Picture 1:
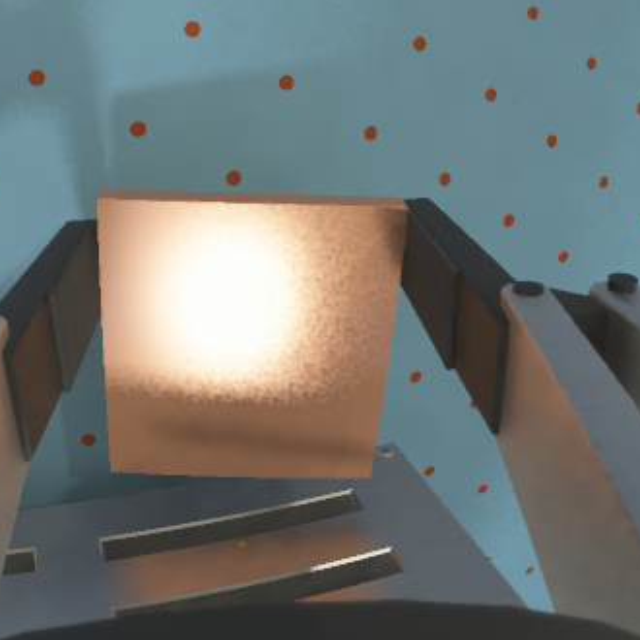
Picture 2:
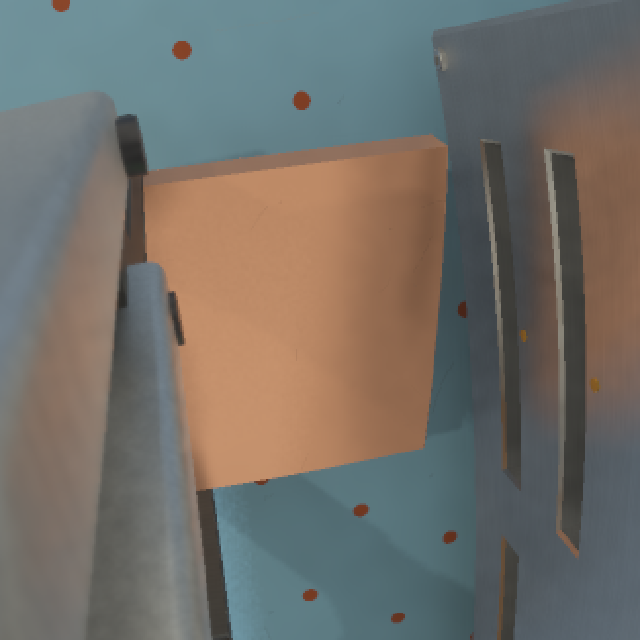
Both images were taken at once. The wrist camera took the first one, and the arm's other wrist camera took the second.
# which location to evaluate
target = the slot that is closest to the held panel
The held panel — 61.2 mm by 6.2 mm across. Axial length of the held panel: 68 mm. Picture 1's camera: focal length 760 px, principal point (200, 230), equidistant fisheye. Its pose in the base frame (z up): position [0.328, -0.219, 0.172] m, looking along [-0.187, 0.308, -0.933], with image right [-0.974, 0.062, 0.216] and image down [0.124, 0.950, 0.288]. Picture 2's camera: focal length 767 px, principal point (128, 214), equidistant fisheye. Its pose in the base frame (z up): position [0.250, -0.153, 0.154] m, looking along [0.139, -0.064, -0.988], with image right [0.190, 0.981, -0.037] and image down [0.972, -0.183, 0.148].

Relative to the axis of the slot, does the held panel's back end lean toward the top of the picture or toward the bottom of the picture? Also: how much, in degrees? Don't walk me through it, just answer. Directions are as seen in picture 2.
2° up

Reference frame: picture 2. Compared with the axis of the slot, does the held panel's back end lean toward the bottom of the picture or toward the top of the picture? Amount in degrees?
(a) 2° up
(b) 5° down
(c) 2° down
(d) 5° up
a

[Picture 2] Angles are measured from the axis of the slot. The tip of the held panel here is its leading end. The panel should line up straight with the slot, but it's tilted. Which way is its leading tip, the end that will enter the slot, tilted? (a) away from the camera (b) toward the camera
a

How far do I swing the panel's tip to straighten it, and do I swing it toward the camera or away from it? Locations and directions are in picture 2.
5°, toward the camera

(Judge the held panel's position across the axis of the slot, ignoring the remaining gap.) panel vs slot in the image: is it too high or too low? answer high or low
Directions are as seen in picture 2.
high

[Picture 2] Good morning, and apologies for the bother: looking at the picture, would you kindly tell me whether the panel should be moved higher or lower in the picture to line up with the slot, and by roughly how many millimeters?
Lower, by 6.0 mm

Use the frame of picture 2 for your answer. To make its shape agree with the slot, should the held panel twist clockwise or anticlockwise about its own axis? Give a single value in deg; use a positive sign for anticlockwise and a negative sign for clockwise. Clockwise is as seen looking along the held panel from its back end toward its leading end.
15

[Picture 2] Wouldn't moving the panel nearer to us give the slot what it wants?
Yes
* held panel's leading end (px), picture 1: (241, 469)
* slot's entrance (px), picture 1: (233, 526)
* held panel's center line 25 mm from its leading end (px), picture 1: (245, 381)
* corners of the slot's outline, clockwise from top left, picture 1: (101, 539), (350, 491), (362, 508), (105, 559)
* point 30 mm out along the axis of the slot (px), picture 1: (228, 421)
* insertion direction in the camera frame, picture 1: [0.06, 0.95, 0.31]
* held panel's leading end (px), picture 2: (432, 305)
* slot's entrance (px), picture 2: (506, 323)
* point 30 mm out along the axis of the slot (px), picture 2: (345, 360)
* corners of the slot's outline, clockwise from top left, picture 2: (480, 142), (499, 145), (519, 486), (503, 469)
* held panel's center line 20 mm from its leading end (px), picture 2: (326, 324)
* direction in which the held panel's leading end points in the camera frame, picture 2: [0.99, -0.13, 0.02]
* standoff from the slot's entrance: 11.5 mm
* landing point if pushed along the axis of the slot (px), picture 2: (490, 292)
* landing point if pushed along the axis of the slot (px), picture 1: (242, 506)
